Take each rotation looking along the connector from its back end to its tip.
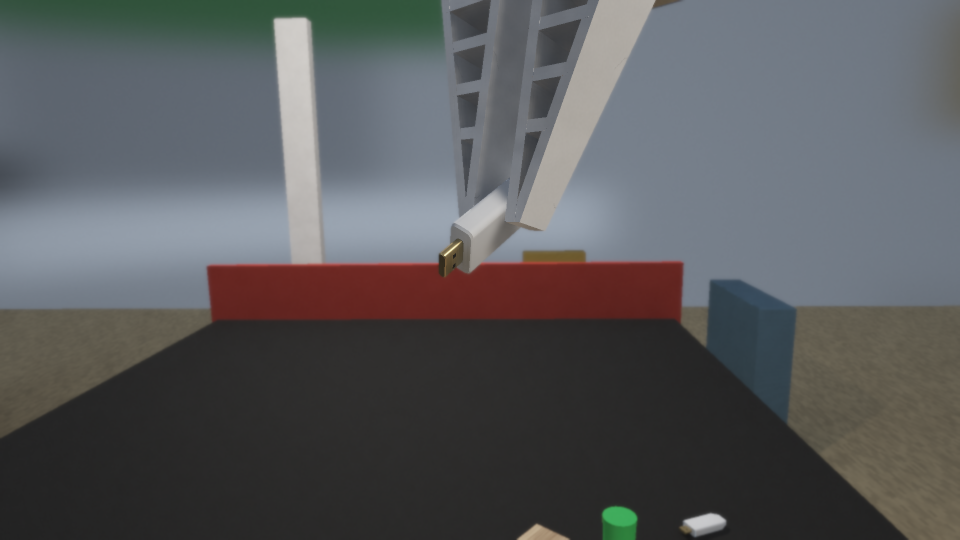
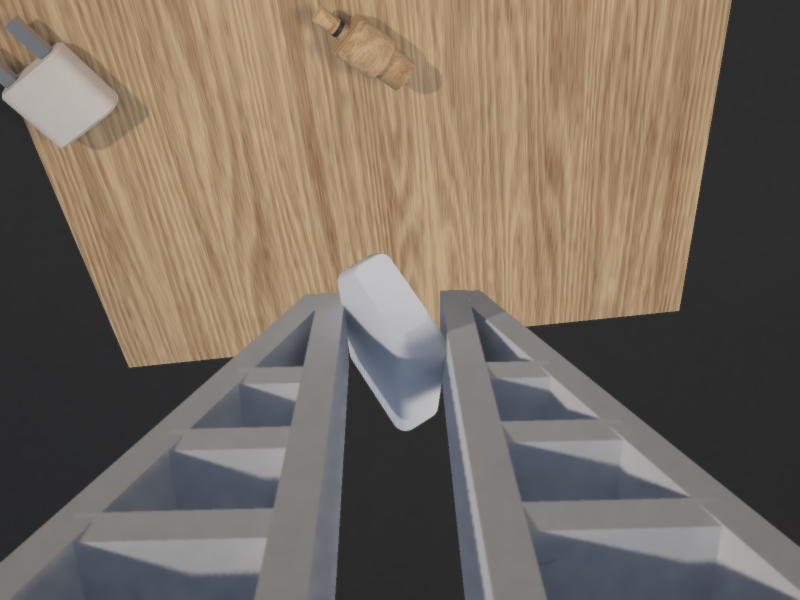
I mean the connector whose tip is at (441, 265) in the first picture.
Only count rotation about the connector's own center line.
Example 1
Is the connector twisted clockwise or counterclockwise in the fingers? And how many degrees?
counterclockwise, 31°
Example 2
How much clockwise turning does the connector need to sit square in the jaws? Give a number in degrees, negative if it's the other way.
31
